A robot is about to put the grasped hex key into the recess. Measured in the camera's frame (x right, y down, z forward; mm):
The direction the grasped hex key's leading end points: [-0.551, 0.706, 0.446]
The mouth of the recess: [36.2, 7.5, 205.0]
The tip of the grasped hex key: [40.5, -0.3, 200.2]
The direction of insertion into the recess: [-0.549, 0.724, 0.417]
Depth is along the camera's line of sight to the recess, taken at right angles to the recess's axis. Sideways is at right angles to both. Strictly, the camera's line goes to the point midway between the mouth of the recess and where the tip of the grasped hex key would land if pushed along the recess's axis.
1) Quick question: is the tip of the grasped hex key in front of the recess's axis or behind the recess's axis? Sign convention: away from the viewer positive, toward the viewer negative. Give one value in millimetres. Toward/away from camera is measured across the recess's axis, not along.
-1
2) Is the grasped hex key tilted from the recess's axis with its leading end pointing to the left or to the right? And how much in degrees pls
left, 1.0°
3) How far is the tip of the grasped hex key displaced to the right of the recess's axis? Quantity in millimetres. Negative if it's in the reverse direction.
-1
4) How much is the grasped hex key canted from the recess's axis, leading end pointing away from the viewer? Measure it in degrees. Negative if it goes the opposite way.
1.7
